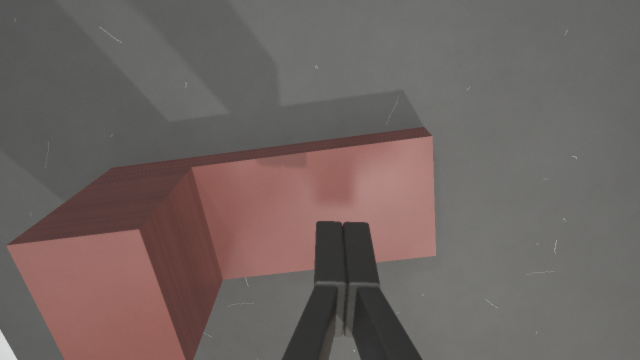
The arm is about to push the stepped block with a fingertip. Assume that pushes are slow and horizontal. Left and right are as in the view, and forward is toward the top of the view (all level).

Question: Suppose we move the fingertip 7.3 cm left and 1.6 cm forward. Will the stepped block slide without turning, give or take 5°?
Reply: No.

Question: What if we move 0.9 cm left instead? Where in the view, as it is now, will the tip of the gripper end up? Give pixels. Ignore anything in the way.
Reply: (317, 245)

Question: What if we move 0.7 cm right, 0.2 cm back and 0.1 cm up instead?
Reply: (359, 252)

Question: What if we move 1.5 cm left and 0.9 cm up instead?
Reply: (298, 258)

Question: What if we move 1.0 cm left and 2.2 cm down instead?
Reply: (315, 217)

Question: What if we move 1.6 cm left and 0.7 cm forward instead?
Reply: (298, 229)
